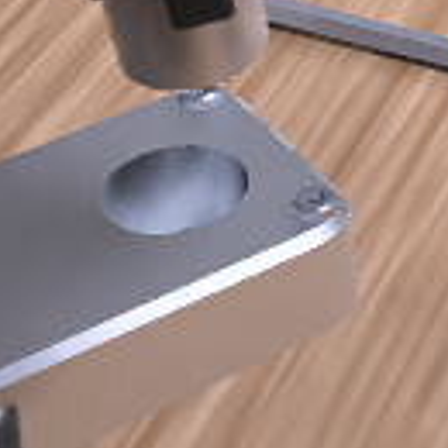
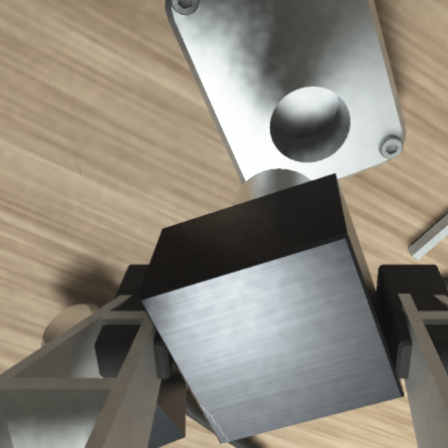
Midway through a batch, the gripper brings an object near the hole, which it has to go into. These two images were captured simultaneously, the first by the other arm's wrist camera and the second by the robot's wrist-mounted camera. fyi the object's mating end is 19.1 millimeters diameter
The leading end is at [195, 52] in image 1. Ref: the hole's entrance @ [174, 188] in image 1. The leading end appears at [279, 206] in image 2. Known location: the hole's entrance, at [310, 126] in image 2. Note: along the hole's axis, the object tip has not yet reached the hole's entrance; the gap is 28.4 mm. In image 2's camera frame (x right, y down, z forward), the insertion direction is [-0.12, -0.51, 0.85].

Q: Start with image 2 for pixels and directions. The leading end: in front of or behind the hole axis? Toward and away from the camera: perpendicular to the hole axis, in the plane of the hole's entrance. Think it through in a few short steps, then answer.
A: Image 2: leading end at [279, 206], hole at [310, 126]
Image 1: leading end at [195, 52], hole at [174, 188]
Let g be the gap along the axis, d the offset away from image 2's camera, and s the offset to the right in image 2
s ≈ -12.3 mm
In image 2 it looks 13.0 mm out along the axis: 0.43 g + 0.9 d + 0.09 s = 13.0
In image 1 it looks 16.5 mm out along the axis: 0.81 g + 0.18 d + 0.56 s = 16.5
Solving: g = 28.4 mm, d = 2.1 mm
So: Behind
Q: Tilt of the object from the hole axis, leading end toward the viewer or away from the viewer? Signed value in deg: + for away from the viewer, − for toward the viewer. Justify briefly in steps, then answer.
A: If it were straight, the object would be seen about 32° from end-on
It's seen about 27° from end-on
Its rear end leans 32 - 27 = 5° toward the viewer, so its leading end points away from the viewer
So: +5
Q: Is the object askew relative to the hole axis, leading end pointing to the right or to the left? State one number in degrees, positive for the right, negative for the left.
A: +6
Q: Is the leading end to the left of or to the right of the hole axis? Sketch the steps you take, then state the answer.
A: Leading end at [279, 206], hole at [310, 126]
Gap along the axis ≈ 28.4 mm
Pushed straight in, it lands at [265, 148]
Its miss has a component of 49.4 px to the left
Scale that way ≈ 4.0 px/mm
Offset = 49.4 / 4.0 = 12.4 mm
So: Left
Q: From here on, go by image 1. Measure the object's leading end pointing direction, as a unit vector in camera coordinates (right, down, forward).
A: [0.05, 0.73, 0.68]
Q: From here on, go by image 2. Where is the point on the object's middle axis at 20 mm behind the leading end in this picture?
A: [278, 256]
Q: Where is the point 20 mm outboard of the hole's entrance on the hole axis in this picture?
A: [325, 162]
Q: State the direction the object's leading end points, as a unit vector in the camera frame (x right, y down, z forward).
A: [0.00, -0.45, 0.89]
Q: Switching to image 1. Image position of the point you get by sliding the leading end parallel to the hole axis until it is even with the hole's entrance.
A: [226, 227]
